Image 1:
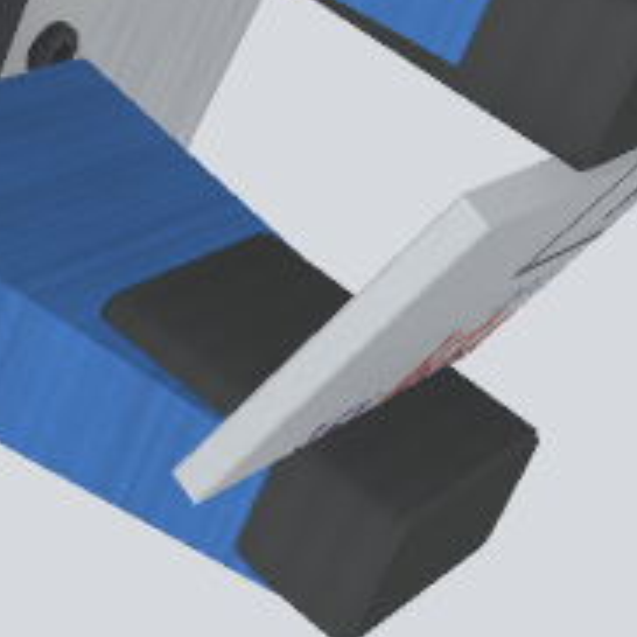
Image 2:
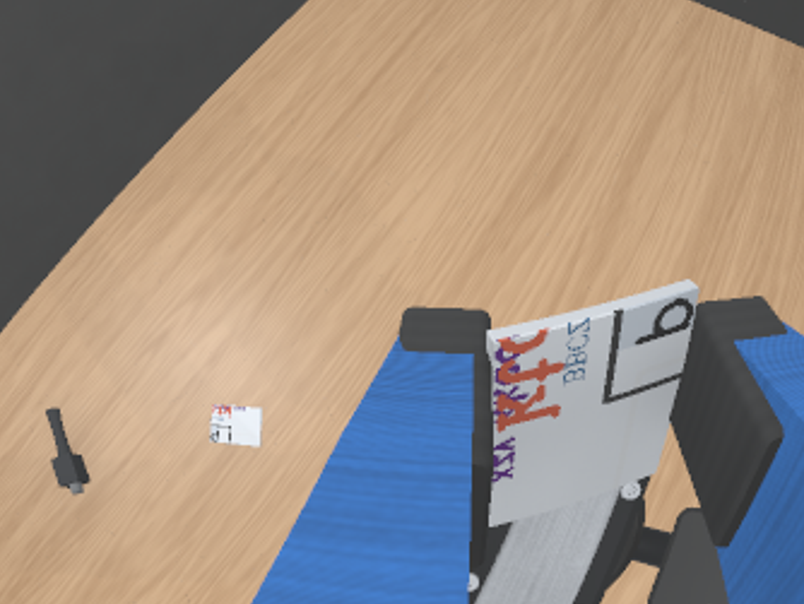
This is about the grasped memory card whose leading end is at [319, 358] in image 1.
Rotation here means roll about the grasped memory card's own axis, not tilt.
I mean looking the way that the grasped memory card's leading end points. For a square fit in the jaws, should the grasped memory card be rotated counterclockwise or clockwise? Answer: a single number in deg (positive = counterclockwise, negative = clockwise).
-18
